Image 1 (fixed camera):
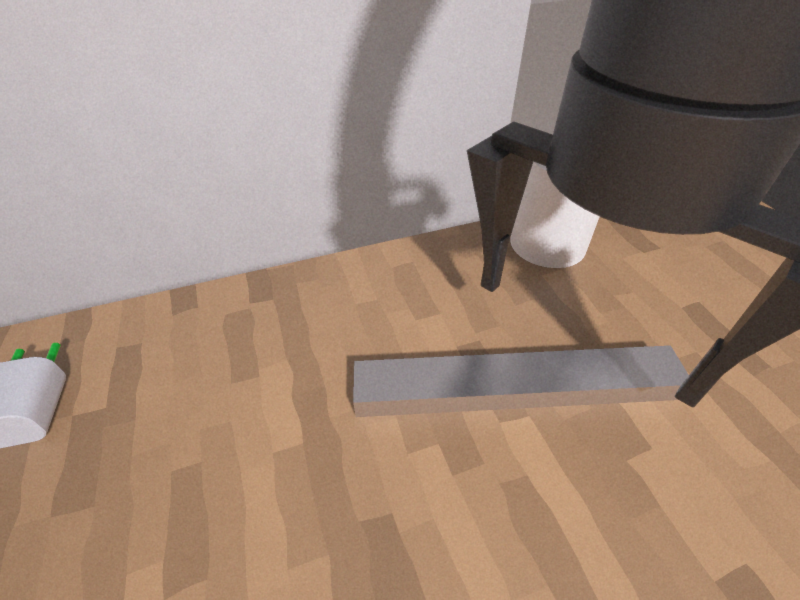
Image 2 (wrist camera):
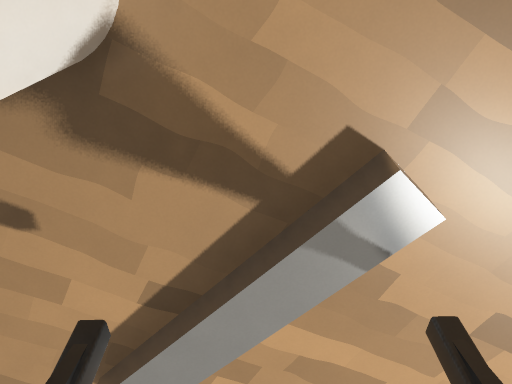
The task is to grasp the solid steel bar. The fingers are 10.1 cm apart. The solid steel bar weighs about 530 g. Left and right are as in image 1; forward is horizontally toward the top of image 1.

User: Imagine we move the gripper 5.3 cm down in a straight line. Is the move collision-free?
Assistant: No
